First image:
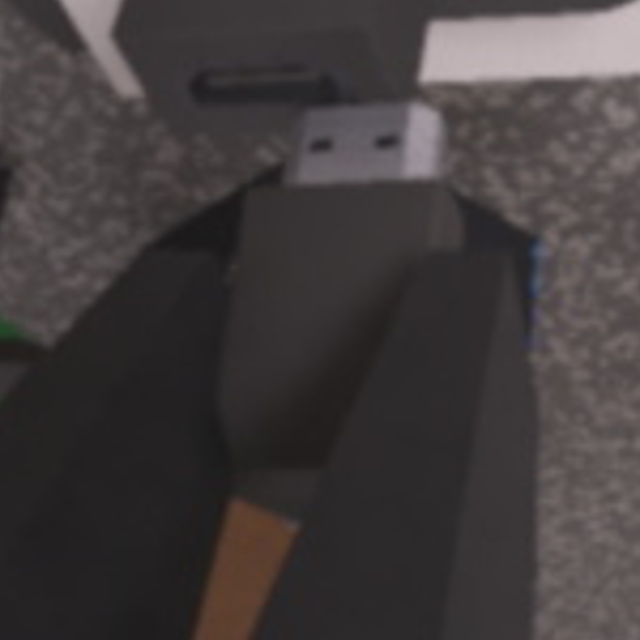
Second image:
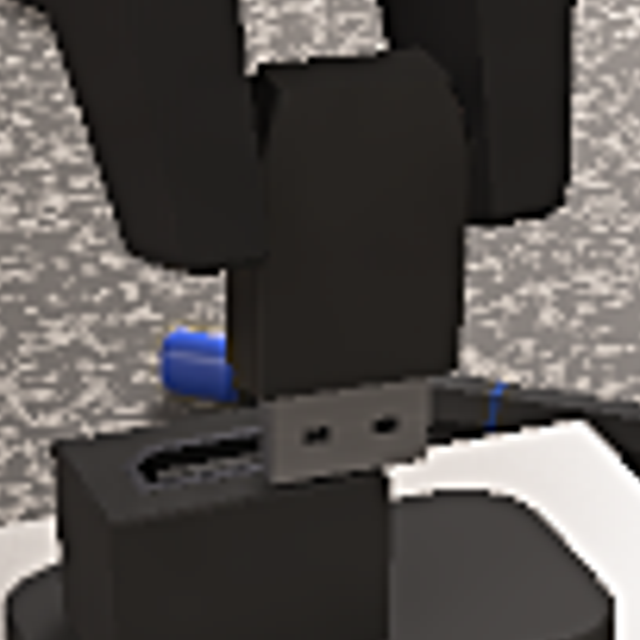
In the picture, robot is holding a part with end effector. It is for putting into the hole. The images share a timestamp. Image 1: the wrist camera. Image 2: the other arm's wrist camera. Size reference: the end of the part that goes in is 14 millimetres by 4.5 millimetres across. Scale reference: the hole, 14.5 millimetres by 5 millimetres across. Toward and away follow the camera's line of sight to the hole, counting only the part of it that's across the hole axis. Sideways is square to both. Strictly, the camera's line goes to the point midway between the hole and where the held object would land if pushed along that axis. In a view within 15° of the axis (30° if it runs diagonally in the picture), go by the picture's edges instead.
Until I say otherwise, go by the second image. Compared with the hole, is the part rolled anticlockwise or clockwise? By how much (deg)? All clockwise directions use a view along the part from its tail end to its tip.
0 deg

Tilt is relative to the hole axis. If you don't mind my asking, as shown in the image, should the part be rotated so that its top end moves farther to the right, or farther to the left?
Its top end should move 2° farther to the left.

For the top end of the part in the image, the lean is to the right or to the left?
right

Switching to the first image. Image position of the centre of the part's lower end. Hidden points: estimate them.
[366, 118]

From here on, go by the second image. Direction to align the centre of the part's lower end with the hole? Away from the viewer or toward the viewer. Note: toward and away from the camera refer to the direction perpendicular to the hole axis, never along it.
Away

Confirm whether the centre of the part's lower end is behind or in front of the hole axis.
In front

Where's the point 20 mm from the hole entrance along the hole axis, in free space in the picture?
[213, 238]

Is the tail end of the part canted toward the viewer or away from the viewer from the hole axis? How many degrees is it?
Toward, 1 deg

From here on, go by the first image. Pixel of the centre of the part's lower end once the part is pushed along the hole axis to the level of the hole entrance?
[367, 114]

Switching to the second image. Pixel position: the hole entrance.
[220, 455]

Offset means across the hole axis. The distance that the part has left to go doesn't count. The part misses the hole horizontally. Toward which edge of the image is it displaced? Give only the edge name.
right

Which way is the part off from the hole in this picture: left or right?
right

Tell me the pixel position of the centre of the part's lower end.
[340, 461]

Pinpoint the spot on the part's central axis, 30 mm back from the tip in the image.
[351, 131]

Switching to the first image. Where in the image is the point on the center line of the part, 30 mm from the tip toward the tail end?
[328, 424]

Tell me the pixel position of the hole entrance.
[260, 85]

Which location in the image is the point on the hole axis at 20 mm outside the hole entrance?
[217, 279]

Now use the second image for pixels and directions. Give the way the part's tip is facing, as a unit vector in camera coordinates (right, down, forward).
[-0.12, 0.79, 0.60]

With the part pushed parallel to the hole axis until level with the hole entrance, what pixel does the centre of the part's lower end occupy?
[340, 465]

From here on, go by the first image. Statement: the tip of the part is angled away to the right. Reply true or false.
false

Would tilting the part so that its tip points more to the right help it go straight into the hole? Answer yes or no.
yes

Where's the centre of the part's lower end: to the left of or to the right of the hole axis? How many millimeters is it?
Right, 10 mm

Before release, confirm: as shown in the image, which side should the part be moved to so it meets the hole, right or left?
Left
